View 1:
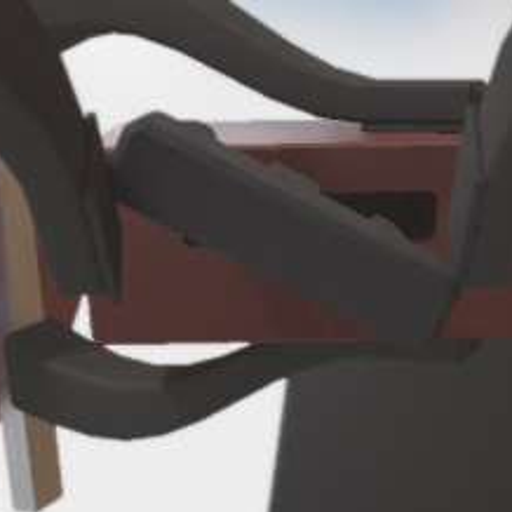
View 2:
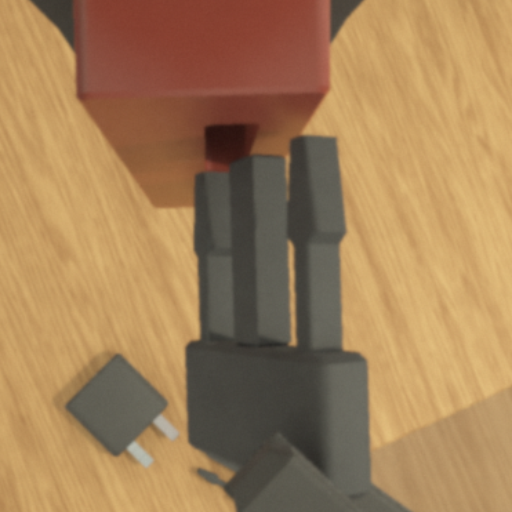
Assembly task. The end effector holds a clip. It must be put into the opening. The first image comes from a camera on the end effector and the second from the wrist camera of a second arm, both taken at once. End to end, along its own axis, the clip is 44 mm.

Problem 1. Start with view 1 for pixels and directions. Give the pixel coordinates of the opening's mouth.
(309, 219)
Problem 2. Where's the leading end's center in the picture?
(287, 191)
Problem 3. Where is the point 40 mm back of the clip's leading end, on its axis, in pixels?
(284, 235)
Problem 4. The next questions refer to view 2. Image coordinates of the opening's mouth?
(228, 150)
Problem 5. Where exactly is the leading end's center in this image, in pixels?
(256, 158)
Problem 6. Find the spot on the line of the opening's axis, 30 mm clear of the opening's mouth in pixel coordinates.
(231, 354)
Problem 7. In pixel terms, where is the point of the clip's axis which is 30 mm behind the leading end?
(263, 368)
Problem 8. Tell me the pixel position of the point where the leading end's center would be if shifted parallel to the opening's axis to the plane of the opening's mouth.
(256, 146)
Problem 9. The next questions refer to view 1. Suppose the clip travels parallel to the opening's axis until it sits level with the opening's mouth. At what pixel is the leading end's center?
(287, 189)
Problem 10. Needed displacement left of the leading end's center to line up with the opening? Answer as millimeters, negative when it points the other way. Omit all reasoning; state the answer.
-3.0
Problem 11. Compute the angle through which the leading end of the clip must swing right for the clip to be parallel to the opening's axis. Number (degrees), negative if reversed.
-1
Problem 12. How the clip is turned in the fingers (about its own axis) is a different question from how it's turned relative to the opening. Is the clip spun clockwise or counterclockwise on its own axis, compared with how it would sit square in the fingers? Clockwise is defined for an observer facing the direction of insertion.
clockwise
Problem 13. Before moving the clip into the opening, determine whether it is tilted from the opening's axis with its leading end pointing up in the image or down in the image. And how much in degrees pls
down, 1°
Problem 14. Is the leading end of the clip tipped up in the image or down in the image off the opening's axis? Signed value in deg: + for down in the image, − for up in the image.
+1
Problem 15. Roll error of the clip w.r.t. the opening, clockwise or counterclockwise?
clockwise
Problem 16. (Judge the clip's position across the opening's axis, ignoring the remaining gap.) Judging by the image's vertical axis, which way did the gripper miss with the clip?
Up
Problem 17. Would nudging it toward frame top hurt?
Yes
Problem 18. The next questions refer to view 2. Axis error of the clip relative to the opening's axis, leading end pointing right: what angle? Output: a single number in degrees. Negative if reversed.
-1
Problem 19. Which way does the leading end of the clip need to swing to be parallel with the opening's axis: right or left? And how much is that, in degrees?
right, 1°
